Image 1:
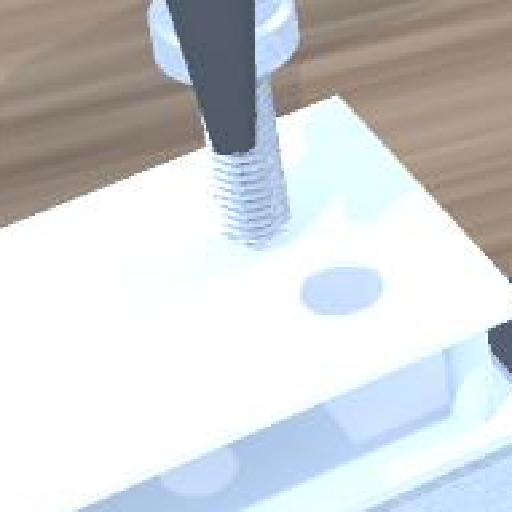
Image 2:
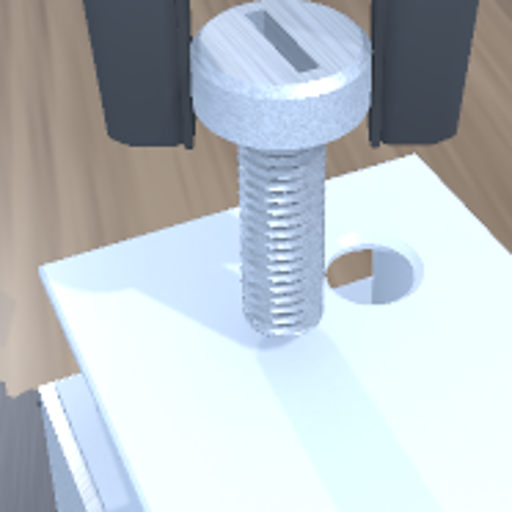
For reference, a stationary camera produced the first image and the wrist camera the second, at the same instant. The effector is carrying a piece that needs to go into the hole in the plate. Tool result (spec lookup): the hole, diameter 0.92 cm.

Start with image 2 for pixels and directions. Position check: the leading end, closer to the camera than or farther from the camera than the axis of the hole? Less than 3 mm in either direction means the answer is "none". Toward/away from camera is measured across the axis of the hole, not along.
closer

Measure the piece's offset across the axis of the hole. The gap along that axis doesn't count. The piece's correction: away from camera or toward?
Away from the camera.

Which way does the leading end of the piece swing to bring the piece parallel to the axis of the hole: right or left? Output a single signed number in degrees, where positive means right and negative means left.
0

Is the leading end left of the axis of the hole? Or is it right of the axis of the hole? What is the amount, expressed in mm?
8.5 mm left

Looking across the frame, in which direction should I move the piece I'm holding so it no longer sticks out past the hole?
To the right.
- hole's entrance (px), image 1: (341, 282)
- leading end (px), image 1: (255, 222)
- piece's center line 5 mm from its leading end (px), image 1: (250, 186)
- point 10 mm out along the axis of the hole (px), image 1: (330, 210)
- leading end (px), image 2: (283, 310)
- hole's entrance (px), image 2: (370, 267)
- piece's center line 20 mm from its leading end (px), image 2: (281, 139)
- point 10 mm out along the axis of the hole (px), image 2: (373, 190)
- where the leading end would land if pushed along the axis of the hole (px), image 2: (283, 329)
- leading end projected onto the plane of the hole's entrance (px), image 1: (258, 240)

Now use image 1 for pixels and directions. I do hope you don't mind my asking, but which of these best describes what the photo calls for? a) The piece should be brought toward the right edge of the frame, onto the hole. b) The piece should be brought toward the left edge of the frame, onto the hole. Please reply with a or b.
a

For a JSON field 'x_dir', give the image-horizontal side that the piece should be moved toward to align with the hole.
right
